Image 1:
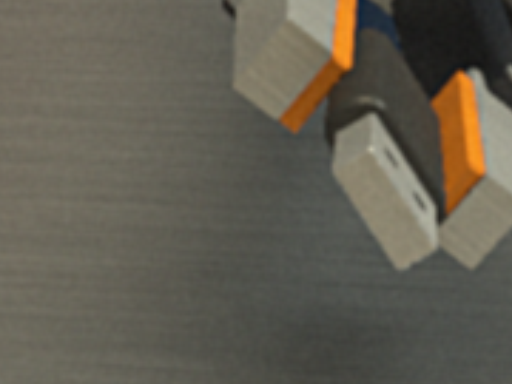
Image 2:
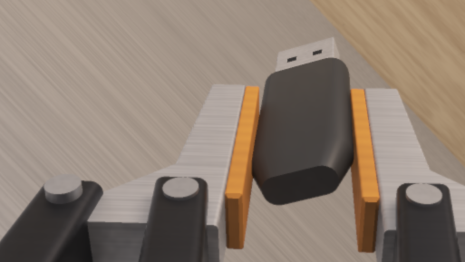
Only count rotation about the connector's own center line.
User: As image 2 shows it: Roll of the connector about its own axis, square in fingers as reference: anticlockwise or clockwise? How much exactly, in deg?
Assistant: 19 deg anticlockwise

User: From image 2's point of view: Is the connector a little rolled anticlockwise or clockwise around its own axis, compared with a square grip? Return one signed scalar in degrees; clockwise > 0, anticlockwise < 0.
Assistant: -19
